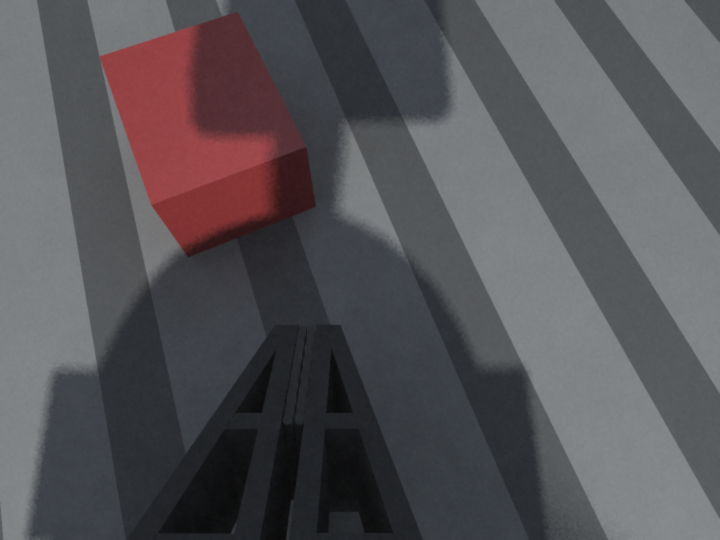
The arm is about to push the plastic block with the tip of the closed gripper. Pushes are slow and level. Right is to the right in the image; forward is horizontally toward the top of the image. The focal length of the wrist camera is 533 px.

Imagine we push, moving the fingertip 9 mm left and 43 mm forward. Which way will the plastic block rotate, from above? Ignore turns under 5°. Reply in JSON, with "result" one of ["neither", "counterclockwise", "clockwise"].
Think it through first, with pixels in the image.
The push goes from (310, 361) to (279, 173).
In the image, it goes mostly up.
The center of mass is at (212, 135). Projected to the push's height, it's at (210, 129).
The push's line passes right of the center of mass.
Pushing up, right of the center of mass, turns it counterclockwise.
Answer: {"result": "counterclockwise"}
